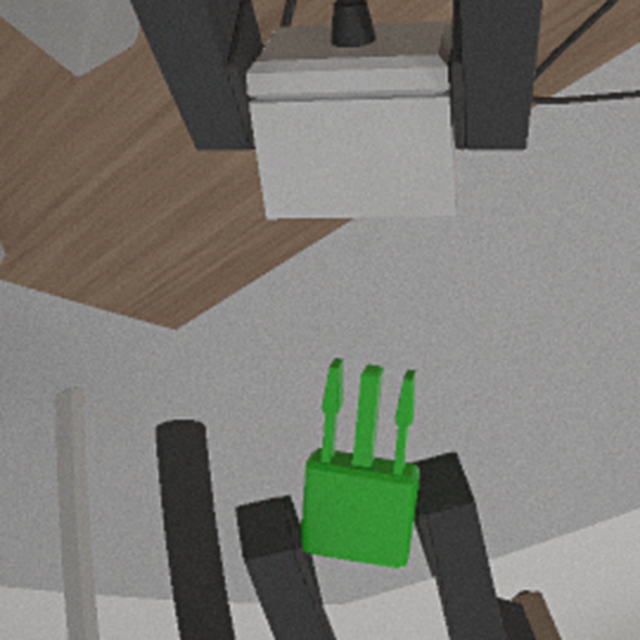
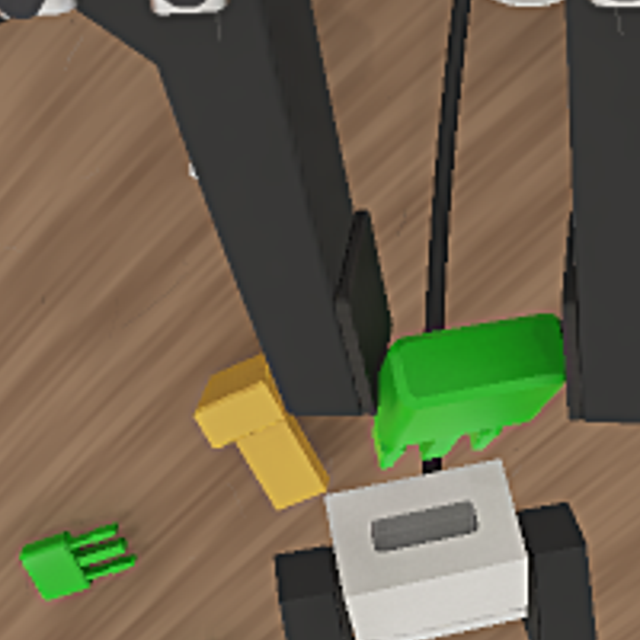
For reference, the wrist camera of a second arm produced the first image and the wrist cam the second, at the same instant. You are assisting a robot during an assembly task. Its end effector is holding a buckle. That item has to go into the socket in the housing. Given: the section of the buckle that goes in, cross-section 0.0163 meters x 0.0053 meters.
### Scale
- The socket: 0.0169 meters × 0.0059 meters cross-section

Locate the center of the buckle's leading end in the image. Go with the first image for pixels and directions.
(372, 368)

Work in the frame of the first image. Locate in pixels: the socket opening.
(367, 189)

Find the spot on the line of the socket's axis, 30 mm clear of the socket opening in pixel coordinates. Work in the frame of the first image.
(383, 340)

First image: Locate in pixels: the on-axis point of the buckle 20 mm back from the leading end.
(362, 470)

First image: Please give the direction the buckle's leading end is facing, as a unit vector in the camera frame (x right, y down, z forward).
[0.13, -0.98, -0.14]

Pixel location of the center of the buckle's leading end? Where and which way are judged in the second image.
(428, 440)

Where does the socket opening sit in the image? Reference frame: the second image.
(424, 526)

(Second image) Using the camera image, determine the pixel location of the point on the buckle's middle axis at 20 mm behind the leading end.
(455, 400)

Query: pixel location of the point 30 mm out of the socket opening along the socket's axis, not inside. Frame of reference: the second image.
(411, 429)

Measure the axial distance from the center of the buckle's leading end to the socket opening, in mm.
33.2

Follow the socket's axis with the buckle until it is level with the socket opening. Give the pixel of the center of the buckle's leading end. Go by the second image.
(440, 546)

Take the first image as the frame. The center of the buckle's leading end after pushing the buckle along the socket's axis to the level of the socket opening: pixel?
(352, 201)

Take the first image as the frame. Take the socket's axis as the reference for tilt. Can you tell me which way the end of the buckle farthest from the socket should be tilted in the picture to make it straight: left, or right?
Right

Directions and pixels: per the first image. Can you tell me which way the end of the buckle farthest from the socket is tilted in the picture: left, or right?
Left

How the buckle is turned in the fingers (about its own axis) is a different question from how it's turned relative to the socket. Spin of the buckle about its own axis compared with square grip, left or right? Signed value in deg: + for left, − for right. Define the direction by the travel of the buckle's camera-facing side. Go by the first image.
17

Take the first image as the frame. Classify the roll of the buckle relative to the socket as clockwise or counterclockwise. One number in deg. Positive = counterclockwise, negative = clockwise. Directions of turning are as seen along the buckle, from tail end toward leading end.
3

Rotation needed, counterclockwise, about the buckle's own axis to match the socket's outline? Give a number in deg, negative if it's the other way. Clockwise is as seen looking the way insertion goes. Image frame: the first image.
-3

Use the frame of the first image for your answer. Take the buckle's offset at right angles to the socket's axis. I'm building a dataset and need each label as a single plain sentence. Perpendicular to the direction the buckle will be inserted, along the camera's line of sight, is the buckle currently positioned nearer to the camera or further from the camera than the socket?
It is positioned nearer to the camera.

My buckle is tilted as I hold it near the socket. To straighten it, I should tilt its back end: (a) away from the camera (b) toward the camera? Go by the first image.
a

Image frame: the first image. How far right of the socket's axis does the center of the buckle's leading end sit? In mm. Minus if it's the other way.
-2.5

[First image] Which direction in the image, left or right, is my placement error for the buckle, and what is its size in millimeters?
Left, 2.5 mm
